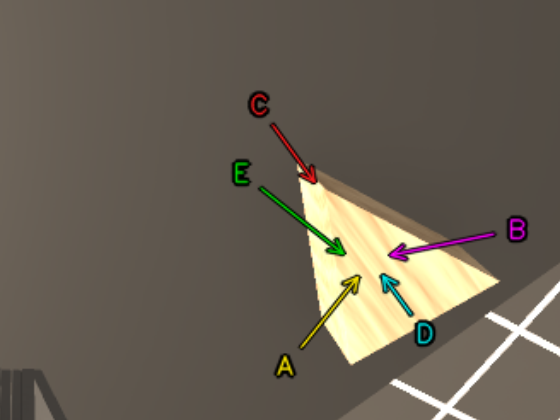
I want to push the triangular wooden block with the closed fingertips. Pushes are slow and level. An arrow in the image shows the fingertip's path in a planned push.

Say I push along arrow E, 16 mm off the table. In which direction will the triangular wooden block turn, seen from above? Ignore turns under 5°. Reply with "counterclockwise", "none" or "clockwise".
clockwise
